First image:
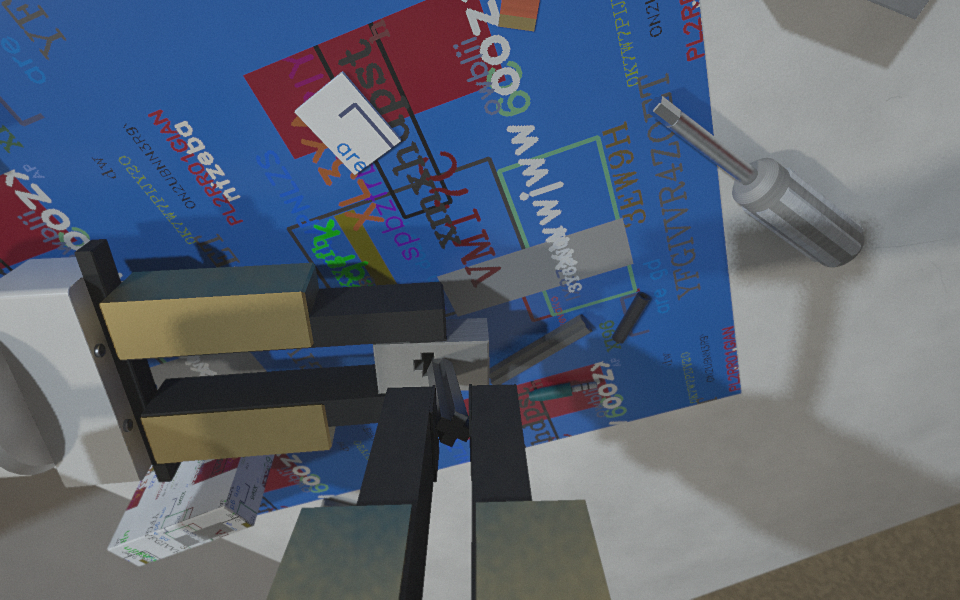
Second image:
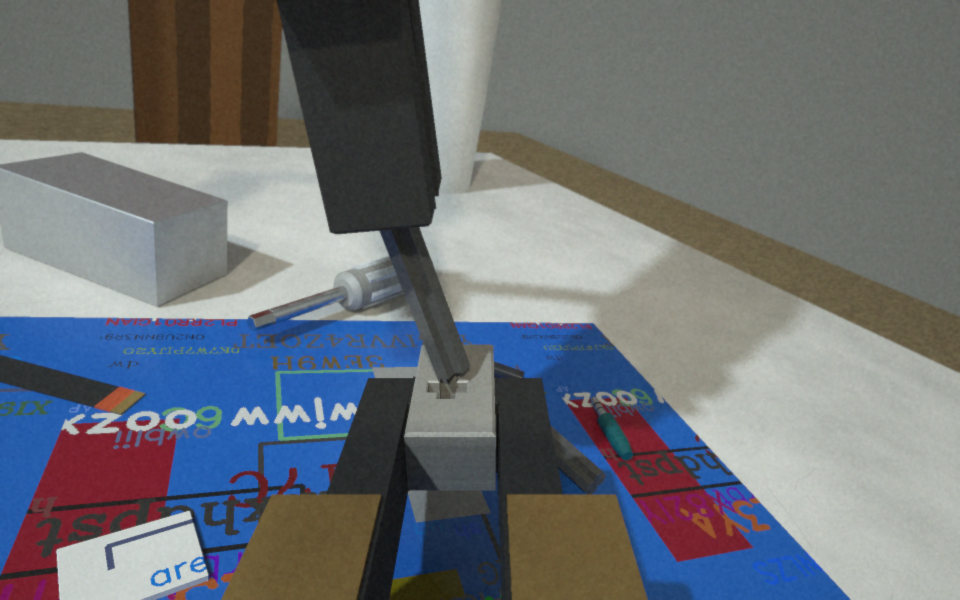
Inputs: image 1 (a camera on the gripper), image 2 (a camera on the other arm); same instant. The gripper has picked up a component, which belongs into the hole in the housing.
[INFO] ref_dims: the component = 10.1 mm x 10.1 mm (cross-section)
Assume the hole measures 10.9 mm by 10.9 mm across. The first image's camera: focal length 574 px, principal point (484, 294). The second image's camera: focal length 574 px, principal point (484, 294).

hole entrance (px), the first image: (428, 365)
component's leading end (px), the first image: (441, 371)
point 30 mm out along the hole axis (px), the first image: (424, 414)
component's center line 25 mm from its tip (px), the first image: (445, 391)
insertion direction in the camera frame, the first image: [-0.04, -0.45, 0.89]
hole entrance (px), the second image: (447, 386)
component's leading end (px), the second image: (452, 369)
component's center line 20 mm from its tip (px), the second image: (429, 307)
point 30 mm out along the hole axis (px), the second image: (444, 289)
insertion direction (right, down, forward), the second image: [0.00, 0.90, 0.43]
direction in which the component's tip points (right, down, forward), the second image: [0.31, 0.90, 0.32]
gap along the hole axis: 2.4 mm
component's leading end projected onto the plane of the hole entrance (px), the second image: (453, 376)
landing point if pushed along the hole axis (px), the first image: (441, 367)
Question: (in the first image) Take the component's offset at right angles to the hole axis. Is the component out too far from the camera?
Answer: Yes
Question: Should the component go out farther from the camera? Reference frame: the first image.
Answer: No
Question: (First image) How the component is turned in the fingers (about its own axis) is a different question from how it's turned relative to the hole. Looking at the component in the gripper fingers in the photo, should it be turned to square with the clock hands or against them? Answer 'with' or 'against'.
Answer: against
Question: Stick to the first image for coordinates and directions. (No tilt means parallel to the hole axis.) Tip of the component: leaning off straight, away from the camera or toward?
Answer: Away
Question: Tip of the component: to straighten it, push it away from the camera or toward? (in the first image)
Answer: Toward
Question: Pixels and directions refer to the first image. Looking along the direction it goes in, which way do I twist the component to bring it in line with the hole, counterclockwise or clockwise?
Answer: Twist it 30° counterclockwise.
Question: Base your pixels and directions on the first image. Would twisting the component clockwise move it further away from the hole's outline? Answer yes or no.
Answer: Yes
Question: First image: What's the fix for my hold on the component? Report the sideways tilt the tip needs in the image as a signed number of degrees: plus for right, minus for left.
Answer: 4°
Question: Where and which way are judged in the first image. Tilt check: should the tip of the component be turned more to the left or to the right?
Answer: right
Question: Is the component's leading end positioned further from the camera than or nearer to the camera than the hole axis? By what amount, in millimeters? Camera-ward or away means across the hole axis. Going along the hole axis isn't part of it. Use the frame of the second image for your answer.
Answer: 4.7 mm further
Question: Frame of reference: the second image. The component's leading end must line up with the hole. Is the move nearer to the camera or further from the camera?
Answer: nearer
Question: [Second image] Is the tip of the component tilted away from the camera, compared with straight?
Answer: No
